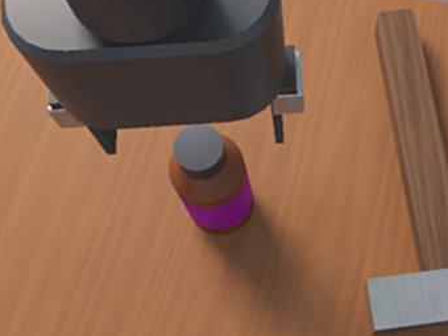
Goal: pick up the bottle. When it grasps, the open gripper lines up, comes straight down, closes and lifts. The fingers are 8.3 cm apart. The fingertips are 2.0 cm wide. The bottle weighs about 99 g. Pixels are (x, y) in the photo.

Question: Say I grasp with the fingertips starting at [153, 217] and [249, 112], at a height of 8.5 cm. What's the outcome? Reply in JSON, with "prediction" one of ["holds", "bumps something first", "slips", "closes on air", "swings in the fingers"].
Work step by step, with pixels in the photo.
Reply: Way in: clear.
The fingers overlap it by 1.8 cm from their tips.
Width at the pads: 2.8 cm
Once gripped, the pads press on it about 15° from head-on.
Weight: about 99 g
Center of mass: [212, 182], 0.1 cm horizontally from the middle of where it's gripped
The pads can hold that.
Answer: {"prediction": "holds"}
